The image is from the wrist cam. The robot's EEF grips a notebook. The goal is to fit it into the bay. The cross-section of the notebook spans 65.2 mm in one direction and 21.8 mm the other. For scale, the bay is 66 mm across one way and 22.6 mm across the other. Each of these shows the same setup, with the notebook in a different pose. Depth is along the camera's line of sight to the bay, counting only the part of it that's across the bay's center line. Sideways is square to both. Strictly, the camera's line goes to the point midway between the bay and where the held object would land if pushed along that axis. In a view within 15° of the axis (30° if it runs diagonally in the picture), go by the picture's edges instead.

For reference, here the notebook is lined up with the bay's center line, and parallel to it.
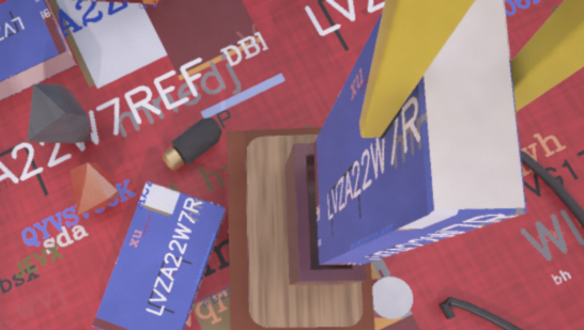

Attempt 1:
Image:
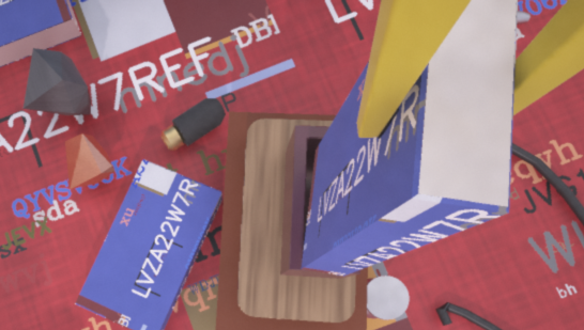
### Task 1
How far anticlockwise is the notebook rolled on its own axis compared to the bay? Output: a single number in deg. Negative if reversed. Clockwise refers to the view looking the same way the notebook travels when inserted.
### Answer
-5

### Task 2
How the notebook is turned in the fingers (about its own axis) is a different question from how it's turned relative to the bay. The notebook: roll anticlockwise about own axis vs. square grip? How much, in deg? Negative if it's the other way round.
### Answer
-10

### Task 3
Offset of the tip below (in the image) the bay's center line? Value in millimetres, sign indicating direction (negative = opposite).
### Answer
8.9
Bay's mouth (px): [326, 197]
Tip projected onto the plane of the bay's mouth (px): [327, 213]
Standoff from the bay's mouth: 4.3 mm

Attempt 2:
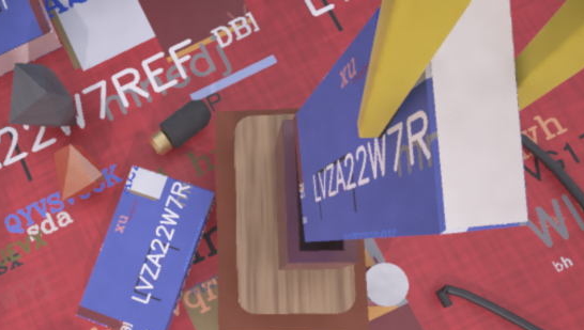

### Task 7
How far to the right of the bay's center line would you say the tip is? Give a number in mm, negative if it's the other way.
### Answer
-1.1

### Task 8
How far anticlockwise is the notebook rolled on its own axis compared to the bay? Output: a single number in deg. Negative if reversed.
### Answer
5

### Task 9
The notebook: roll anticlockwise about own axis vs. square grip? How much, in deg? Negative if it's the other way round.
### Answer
5

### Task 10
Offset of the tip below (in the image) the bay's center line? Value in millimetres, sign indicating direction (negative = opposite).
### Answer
-4.4
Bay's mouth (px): [319, 189]
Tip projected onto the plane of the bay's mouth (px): [316, 181]
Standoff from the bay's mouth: 5.6 mm

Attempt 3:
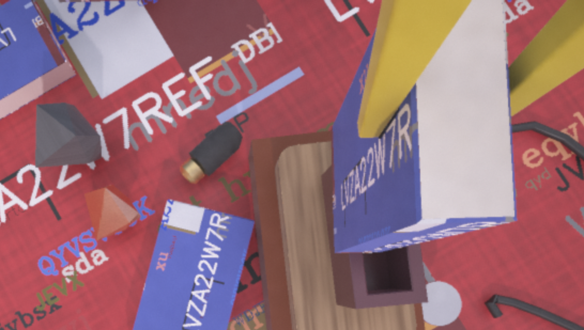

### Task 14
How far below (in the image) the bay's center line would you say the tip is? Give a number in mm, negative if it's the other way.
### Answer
-24.4

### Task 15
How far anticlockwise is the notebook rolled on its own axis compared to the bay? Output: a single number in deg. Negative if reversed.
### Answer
-5

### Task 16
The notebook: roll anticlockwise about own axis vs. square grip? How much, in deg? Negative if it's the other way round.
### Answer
0

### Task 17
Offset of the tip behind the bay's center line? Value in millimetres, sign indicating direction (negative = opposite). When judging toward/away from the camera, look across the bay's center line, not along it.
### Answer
-3.9
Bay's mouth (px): [382, 228]
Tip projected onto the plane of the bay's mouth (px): [353, 191]
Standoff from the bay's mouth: 1.2 mm
